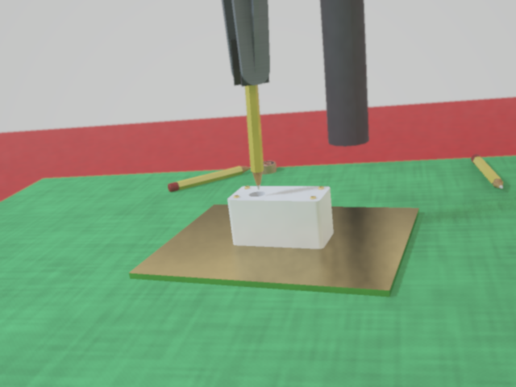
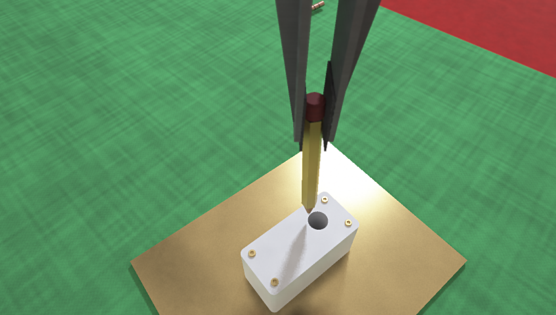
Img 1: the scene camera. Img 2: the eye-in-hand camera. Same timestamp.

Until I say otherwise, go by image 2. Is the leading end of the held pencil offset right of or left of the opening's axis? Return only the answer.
left
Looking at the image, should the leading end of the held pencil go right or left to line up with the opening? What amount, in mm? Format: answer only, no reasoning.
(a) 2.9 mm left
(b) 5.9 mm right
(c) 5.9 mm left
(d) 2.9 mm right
b
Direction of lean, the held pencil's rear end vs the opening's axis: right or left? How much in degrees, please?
2 deg left
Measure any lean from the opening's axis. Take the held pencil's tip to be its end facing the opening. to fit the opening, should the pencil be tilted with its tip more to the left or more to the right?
left
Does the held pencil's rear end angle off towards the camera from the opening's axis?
yes
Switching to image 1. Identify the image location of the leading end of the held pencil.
(258, 189)
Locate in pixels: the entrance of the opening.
(257, 194)
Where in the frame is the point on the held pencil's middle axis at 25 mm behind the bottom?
(256, 154)
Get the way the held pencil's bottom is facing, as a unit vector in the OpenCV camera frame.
[0.07, 0.94, 0.33]
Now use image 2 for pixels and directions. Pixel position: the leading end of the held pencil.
(308, 213)
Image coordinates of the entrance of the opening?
(318, 220)
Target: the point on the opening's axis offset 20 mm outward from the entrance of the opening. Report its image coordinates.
(321, 202)
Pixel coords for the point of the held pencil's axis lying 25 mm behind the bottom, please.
(309, 191)
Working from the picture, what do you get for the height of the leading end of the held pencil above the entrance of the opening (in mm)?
4.8
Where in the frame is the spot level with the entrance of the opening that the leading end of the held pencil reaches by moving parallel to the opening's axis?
(308, 217)
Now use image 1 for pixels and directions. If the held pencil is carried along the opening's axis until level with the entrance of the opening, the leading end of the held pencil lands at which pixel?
(259, 196)
